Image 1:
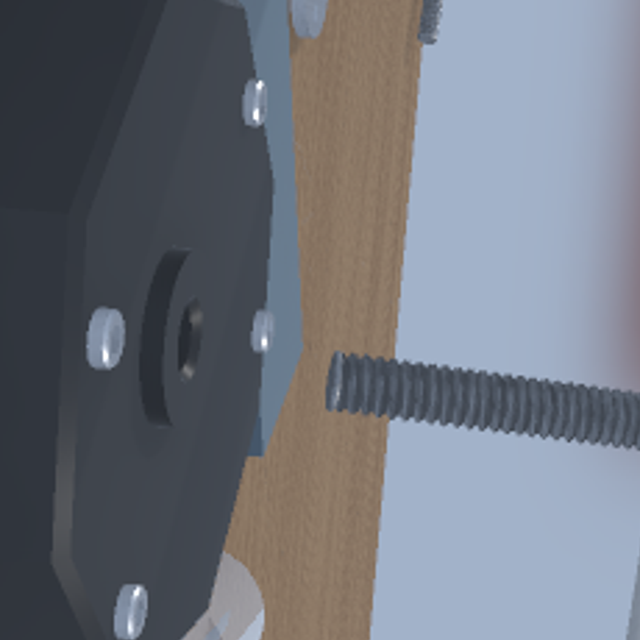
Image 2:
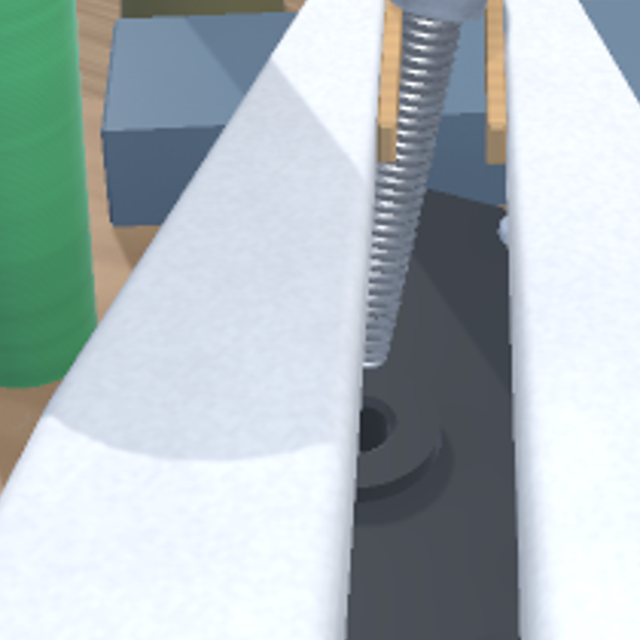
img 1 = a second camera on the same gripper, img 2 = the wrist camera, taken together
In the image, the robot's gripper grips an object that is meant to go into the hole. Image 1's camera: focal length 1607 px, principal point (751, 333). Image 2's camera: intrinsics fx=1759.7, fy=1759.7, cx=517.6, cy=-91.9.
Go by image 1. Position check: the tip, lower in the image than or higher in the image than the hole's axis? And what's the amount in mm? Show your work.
Tip at (330, 380), hole at (189, 339)
Gap along the axis ≈ 14.0 mm
Pushed straight in, it lands at (176, 367)
Its miss has a component of 28.6 px down in the image
Scale that way ≈ 10.74 px/mm
Offset = 28.6 / 10.74 = 2.7 mm
Answer: Lower, 2.7 mm
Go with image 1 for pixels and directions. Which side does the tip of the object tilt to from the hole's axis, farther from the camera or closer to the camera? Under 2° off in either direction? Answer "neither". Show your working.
If it were straight, the object would be seen about 80° from end-on
It's seen about 97° from end-on
Its back end leans 97 - 80 = 17° farther from the camera, so its tip points closer to the camera
Answer: Closer
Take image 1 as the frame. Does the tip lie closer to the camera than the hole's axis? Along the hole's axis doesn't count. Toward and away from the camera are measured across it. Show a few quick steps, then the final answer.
Image 1: tip at (330, 380), hole at (189, 339)
Image 2: tip at (357, 353), hole at (357, 423)
Let g be the gap along the axis, d the offset away from image 1's camera, and s the offset downward in image 1
s ≈ 2.7 mm
In image 1 it looks 12.6 mm out along the axis: 0.97 g + 0.25 d = 12.6
In image 2 it looks 0.1 mm across the axis (right is positive): 0.57 d + 0.82 s = 0.1
Solving: g = 13.9 mm, d = -3.7 mm
Answer: Yes
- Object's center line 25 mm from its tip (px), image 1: (588, 414)
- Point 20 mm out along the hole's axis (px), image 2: (355, 275)
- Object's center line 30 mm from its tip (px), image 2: (419, 72)
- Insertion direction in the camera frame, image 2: [-0.04, 0.87, 0.49]
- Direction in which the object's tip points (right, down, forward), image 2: [-0.22, 0.94, 0.26]
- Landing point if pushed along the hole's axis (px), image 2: (359, 456)
